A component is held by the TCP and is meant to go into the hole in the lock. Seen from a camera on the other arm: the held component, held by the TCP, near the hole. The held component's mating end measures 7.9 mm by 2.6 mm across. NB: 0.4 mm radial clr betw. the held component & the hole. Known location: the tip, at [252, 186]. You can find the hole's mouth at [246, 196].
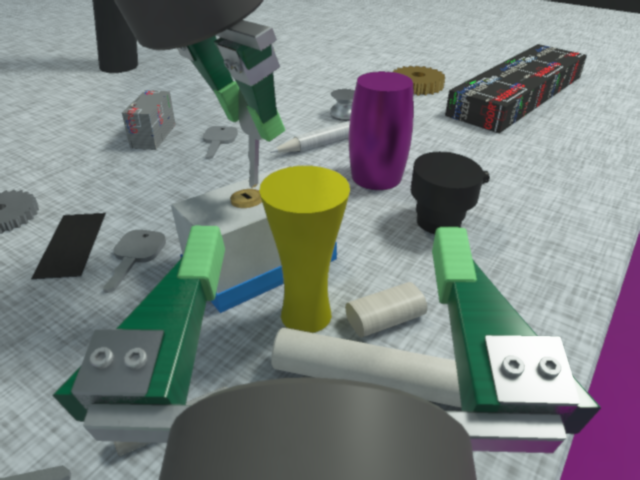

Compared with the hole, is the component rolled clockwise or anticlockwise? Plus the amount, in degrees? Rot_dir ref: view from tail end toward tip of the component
Unclear from this view: probably between 14° clockwise and 19° anticlockwise. A closer look or another angle would help.

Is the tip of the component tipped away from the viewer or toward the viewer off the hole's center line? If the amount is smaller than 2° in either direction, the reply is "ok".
toward

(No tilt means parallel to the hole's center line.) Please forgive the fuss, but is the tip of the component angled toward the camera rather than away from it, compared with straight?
Yes

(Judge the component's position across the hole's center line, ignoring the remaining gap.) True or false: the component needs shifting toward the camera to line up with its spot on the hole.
True

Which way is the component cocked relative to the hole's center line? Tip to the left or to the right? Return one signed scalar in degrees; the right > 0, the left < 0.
-8

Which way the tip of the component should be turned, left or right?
It should be turned to the right.

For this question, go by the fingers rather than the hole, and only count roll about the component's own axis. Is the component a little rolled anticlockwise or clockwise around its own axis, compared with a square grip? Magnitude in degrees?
Unclear from this view: somewhere between 19° clockwise and 14° anticlockwise. I'd look again from closer, or from another side.

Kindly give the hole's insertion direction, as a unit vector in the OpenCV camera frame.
[0.05, 0.84, 0.54]

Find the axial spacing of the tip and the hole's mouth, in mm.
4

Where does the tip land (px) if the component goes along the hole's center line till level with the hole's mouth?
[253, 193]
